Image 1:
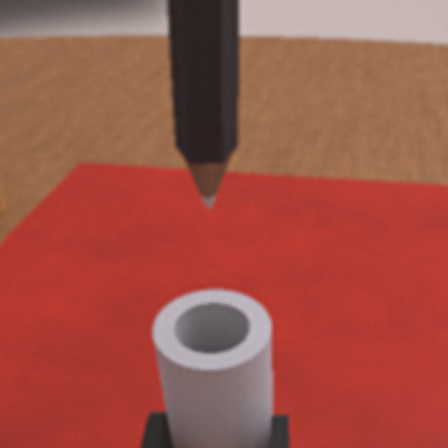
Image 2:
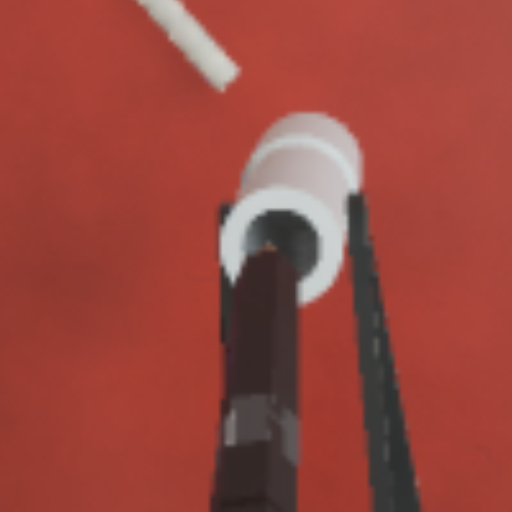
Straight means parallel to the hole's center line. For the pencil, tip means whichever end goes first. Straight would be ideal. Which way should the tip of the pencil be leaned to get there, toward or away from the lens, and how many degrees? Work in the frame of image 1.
Toward the lens, 10°

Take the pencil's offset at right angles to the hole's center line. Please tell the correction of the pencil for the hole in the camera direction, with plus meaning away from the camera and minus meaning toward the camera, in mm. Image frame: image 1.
-5 mm

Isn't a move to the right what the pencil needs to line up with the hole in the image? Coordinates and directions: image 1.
No
